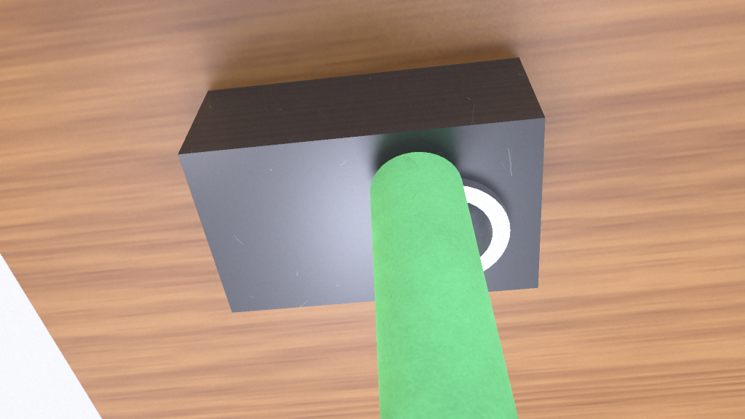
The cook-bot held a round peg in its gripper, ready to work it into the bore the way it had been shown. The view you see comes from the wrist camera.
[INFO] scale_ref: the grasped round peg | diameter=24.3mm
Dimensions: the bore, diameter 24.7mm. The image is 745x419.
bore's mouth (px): (448, 235)
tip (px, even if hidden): (415, 187)
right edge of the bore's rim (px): (492, 231)
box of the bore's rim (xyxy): [404, 199, 492, 269]
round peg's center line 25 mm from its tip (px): (424, 250)

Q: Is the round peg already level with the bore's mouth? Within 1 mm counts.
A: yes
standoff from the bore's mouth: 0.7 mm
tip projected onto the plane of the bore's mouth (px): (415, 186)
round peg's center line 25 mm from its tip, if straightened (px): (420, 248)

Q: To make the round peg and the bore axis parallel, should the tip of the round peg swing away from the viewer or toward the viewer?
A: away

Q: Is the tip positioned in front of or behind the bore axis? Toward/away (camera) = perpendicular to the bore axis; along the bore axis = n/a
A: in front

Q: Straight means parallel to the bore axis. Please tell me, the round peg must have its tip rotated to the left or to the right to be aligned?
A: To the right.
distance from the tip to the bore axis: 19.4 mm
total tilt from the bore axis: 3 degrees
